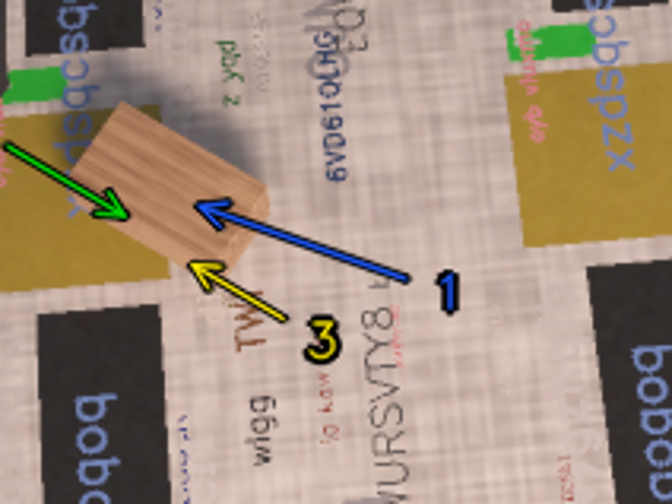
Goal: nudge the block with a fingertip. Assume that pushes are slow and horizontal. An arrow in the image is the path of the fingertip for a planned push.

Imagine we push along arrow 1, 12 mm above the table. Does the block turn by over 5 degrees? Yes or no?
No
